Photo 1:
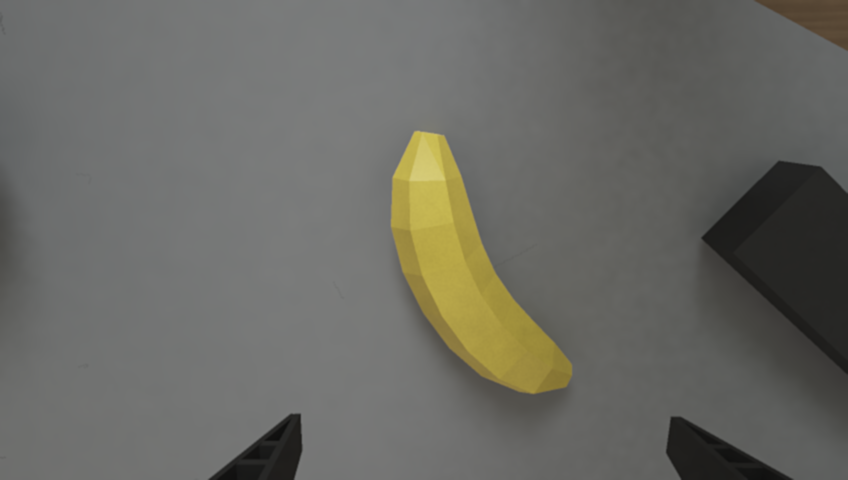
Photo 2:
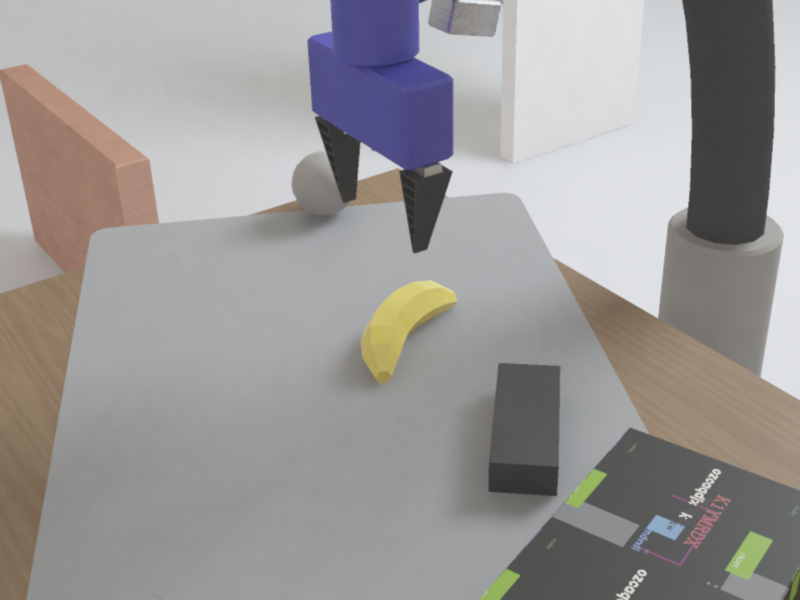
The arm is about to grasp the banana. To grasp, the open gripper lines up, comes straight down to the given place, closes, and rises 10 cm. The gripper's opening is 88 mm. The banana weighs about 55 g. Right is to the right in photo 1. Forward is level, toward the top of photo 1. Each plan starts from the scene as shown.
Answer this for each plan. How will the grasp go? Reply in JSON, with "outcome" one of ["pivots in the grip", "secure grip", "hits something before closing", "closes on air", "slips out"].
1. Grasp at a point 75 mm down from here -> {"outcome": "slips out"}
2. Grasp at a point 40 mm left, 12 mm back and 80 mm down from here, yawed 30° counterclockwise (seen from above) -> {"outcome": "hits something before closing"}
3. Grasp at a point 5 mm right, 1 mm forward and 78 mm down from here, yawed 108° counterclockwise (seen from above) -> {"outcome": "hits something before closing"}
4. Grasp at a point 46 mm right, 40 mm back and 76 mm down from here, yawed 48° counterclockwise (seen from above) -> {"outcome": "closes on air"}
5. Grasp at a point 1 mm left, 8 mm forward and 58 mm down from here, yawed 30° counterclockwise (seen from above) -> {"outcome": "closes on air"}
